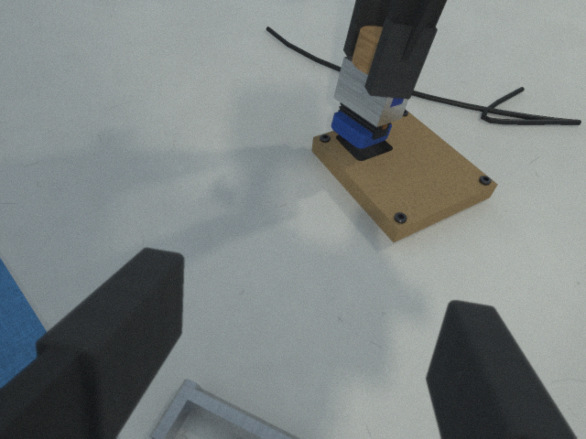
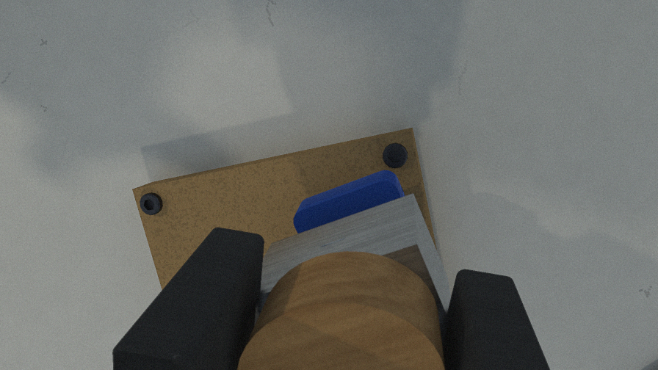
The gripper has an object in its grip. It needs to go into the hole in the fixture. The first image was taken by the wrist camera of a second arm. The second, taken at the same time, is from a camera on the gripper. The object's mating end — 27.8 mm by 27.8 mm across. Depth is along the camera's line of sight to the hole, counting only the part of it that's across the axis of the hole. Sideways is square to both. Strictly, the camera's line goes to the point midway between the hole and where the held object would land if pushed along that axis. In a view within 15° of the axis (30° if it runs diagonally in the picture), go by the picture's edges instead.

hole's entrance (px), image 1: (364, 142)
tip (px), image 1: (358, 133)
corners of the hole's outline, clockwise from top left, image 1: (333, 136), (368, 124), (395, 149), (359, 162)
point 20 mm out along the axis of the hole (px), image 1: (370, 116)
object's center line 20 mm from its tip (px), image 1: (368, 104)
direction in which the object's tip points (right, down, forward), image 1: [-0.17, 0.71, 0.68]
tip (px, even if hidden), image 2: (363, 228)
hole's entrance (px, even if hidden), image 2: (362, 235)
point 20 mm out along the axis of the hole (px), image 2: (351, 260)
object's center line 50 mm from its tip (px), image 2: (344, 349)
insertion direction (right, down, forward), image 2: [0.18, -0.20, 0.96]
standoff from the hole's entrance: 7.2 mm
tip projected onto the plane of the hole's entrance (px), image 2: (366, 220)
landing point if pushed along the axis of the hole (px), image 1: (356, 142)
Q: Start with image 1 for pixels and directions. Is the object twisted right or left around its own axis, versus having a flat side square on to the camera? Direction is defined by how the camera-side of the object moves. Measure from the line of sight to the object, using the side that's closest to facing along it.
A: left
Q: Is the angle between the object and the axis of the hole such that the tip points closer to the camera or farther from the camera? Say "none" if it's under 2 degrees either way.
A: closer
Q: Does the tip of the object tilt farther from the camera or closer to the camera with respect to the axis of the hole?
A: closer
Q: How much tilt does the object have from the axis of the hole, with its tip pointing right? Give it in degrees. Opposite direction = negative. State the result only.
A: -5
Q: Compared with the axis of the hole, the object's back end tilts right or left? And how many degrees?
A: right, 5 degrees
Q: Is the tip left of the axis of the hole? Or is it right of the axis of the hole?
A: left
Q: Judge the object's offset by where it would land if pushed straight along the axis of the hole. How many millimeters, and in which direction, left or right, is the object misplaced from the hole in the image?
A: 4.6 mm, left
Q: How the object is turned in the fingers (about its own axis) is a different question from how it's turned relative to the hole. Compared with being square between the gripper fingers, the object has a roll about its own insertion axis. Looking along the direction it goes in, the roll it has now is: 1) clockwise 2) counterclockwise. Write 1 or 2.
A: 2
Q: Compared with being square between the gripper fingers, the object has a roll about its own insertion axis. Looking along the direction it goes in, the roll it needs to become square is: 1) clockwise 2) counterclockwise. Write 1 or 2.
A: 1
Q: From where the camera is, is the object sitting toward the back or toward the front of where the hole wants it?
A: front
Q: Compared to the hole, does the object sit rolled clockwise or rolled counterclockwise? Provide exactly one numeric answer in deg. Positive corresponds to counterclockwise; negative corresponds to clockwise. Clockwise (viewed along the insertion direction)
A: +9
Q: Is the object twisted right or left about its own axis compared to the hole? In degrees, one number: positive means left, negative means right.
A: -9
